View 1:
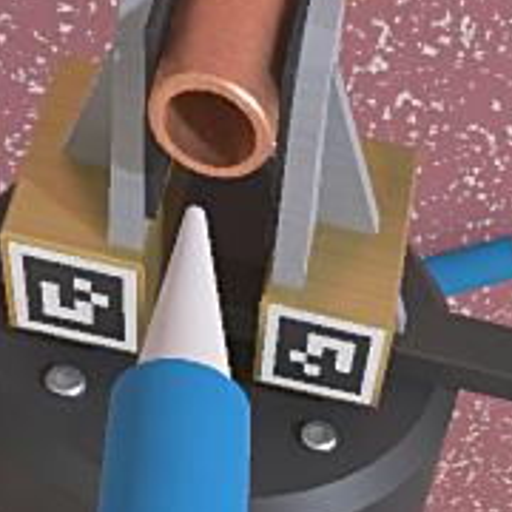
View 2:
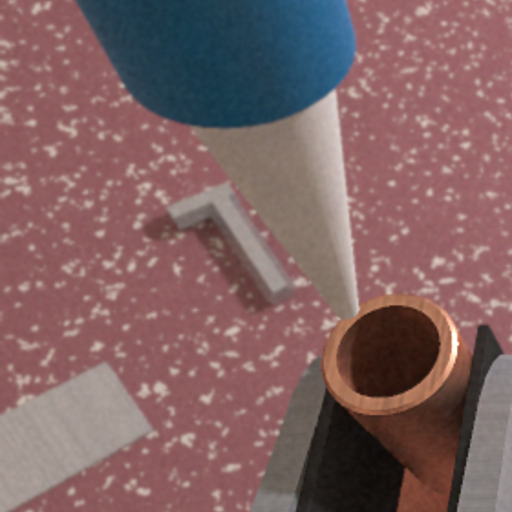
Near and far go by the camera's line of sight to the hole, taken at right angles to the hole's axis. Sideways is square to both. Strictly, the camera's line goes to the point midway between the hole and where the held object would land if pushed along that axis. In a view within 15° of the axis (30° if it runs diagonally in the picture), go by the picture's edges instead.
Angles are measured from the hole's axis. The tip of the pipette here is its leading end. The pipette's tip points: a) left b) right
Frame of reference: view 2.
a
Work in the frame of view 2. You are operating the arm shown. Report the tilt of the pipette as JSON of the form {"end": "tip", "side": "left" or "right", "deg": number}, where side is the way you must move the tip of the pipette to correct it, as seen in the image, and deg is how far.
{"end": "tip", "side": "right", "deg": 9}
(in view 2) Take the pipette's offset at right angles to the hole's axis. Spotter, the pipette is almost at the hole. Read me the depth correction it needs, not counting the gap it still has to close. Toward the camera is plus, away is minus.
-1 mm
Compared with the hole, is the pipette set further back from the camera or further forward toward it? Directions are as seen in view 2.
Further forward
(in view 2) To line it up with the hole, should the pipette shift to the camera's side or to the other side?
the other side
